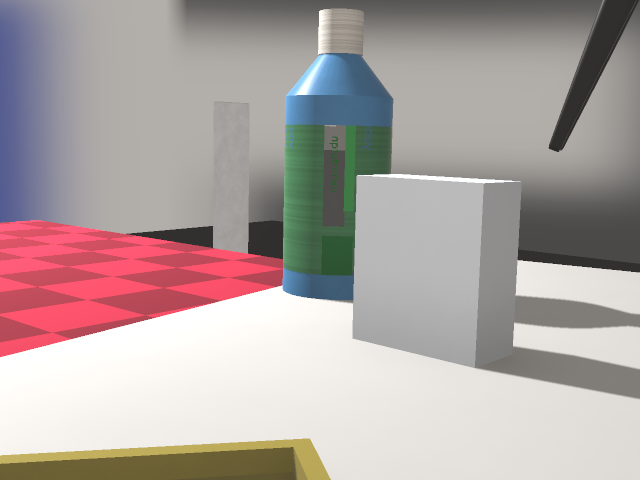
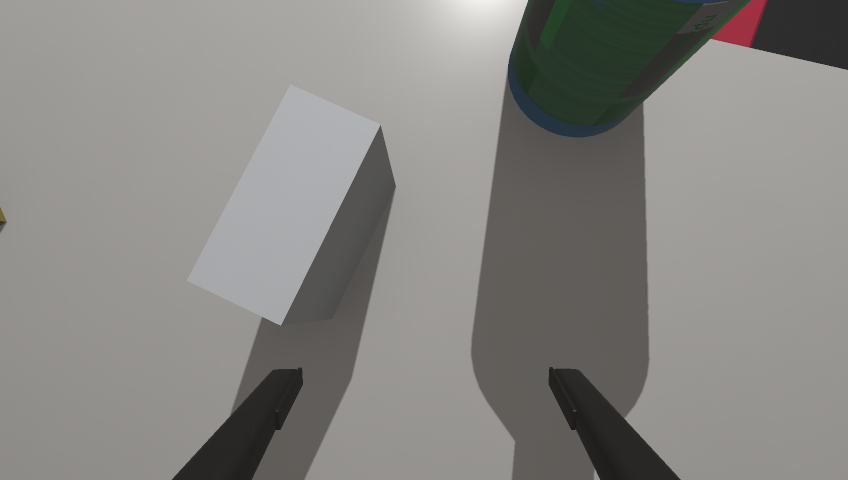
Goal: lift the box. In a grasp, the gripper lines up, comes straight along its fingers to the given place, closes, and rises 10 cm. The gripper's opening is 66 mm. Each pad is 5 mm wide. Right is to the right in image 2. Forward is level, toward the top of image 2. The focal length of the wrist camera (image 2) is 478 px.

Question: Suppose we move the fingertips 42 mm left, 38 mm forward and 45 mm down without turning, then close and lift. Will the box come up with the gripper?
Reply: Yes.

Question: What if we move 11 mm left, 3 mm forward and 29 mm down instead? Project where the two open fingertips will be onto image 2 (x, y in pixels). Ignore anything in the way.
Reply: [290, 353] and [491, 353]

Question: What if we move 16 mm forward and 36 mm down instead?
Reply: [330, 313] and [520, 313]
